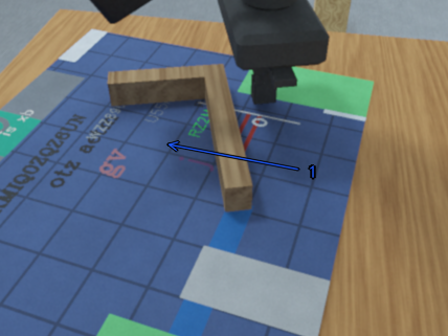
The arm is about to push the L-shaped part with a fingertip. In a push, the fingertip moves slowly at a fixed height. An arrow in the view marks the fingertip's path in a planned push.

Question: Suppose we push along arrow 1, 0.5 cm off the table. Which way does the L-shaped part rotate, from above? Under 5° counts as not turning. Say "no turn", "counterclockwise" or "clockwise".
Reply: clockwise
